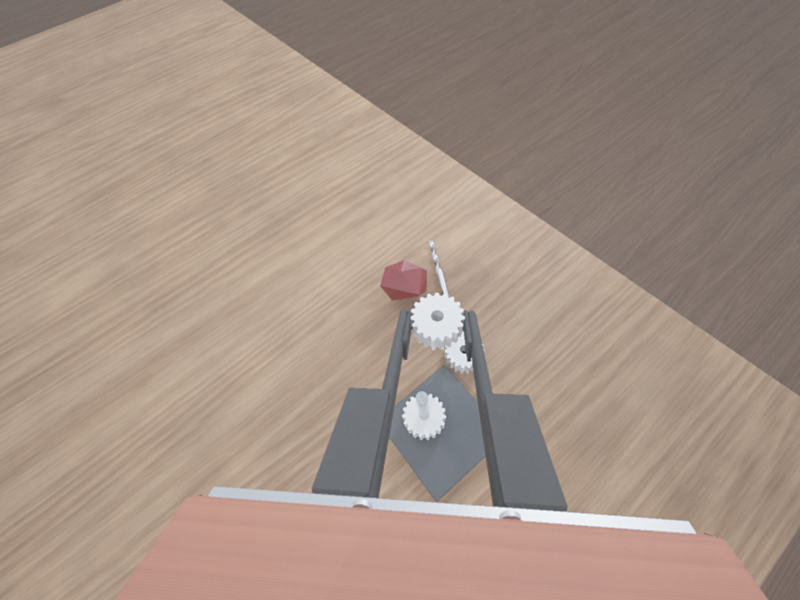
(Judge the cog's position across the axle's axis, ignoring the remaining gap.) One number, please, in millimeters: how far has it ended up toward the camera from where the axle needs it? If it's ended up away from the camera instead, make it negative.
-35.6 mm
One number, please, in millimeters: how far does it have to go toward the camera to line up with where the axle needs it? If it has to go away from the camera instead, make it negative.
+35.6 mm
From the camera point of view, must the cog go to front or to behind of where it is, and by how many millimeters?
To front, 35.6 mm
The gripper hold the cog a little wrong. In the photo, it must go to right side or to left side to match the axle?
Left side
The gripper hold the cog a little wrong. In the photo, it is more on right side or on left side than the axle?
Right side
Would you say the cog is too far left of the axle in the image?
No
